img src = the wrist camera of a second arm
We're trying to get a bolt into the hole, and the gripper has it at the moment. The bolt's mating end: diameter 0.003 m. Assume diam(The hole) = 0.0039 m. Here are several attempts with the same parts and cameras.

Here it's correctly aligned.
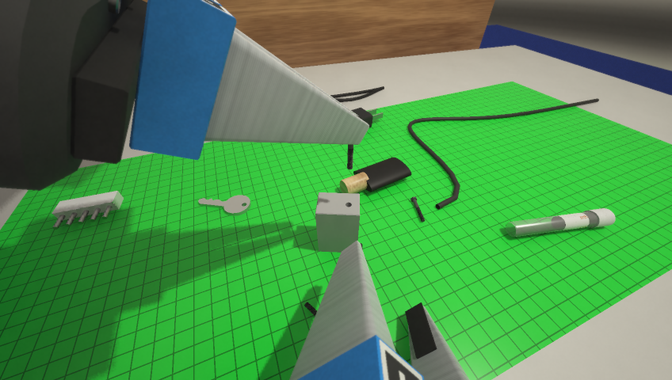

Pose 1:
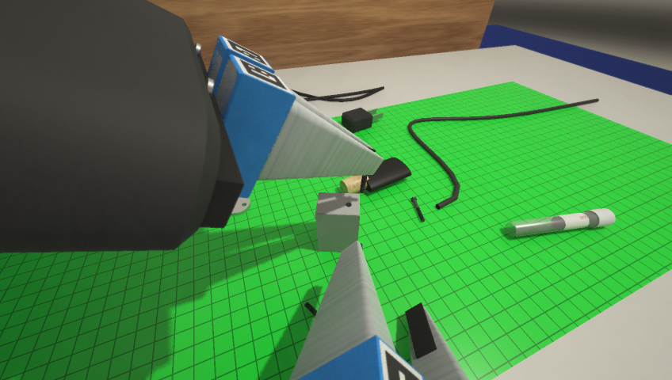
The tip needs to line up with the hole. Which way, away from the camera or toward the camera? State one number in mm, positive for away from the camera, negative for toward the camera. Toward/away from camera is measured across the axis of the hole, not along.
-4
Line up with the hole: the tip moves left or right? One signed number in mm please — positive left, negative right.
8
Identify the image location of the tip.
[362, 191]
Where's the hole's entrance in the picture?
[348, 204]
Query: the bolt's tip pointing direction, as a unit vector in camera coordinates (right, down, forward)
[-0.04, 0.72, 0.69]

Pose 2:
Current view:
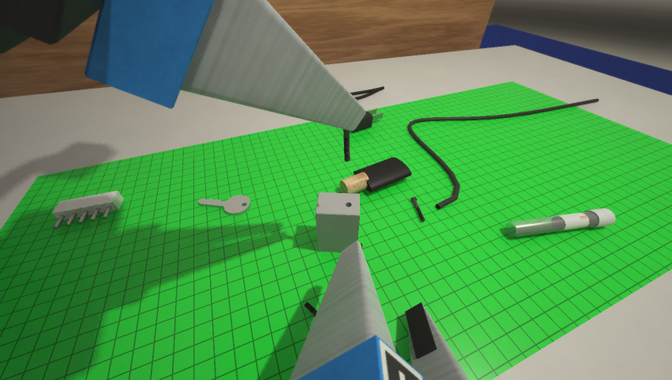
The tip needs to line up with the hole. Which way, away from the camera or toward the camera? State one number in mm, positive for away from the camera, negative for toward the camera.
4
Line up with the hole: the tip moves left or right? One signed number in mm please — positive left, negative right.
-1
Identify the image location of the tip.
[347, 160]
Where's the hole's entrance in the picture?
[348, 204]
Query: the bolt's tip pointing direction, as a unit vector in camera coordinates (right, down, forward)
[0.05, 0.79, 0.61]

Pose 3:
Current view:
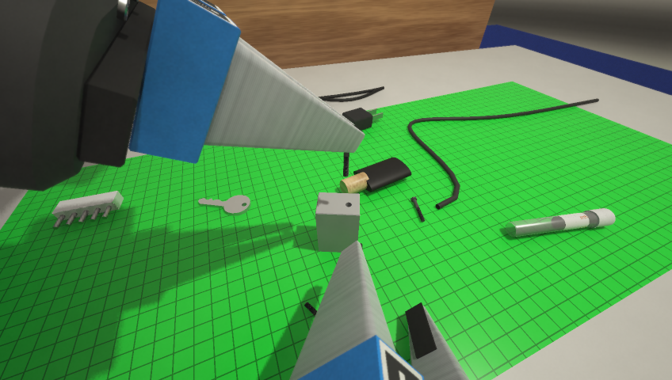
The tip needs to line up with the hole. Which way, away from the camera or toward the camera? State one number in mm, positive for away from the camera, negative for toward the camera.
1
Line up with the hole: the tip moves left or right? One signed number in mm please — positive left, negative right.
-2
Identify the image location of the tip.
[345, 175]
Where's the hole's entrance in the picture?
[348, 204]
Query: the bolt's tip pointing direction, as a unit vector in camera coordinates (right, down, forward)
[0.00, 0.75, 0.66]

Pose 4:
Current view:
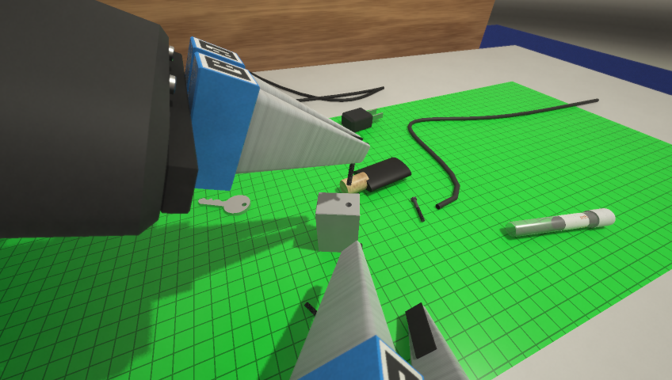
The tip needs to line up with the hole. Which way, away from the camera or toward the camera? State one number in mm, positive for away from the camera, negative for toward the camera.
-3
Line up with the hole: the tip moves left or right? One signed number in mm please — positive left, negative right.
0
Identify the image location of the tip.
[348, 184]
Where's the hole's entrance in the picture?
[348, 204]
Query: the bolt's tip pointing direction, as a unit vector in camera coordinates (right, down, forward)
[-0.12, 0.85, 0.51]

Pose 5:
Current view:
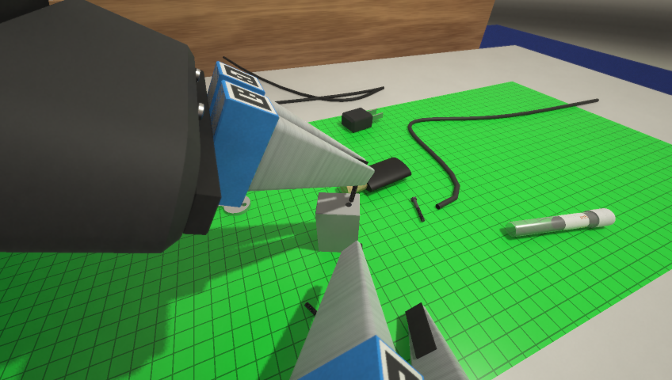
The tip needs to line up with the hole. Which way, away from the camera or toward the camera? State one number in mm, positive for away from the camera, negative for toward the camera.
-3
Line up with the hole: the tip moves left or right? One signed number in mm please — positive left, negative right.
1
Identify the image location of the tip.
[351, 200]
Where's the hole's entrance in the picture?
[348, 204]
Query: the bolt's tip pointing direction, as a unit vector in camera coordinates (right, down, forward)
[-0.17, 0.75, 0.64]

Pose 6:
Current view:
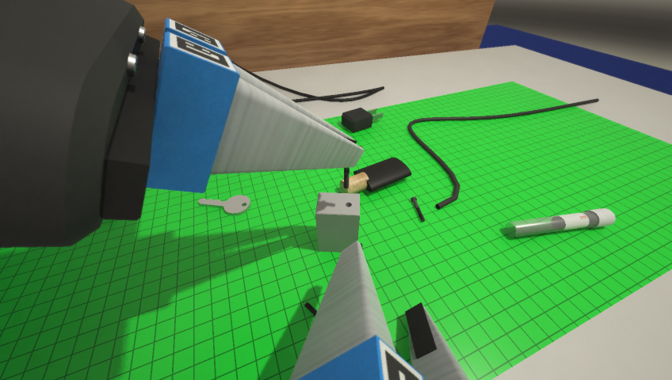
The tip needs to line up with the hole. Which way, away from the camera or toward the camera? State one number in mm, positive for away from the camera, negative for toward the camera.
2
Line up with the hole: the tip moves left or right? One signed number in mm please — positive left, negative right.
-2
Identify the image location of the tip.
[346, 187]
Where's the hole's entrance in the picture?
[348, 204]
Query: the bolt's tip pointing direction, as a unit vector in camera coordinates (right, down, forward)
[0.01, 0.73, 0.68]
